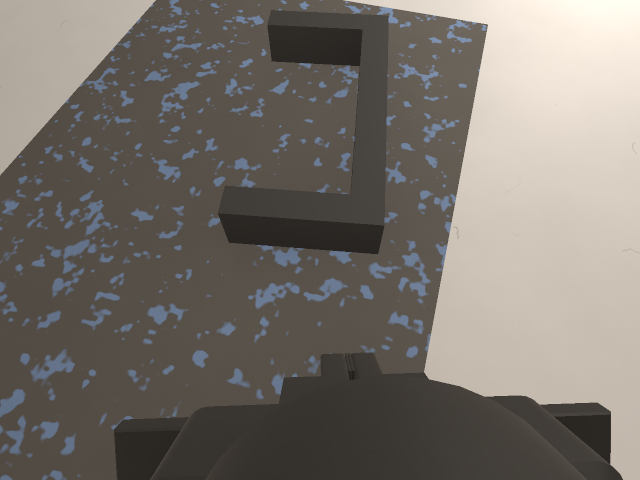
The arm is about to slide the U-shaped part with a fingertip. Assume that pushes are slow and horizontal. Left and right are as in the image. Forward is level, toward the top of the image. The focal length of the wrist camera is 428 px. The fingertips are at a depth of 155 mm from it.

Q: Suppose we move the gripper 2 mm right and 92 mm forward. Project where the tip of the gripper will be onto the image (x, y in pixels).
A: [345, 179]

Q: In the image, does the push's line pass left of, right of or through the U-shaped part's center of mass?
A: Through it

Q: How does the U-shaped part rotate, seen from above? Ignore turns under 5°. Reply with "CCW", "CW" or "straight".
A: straight
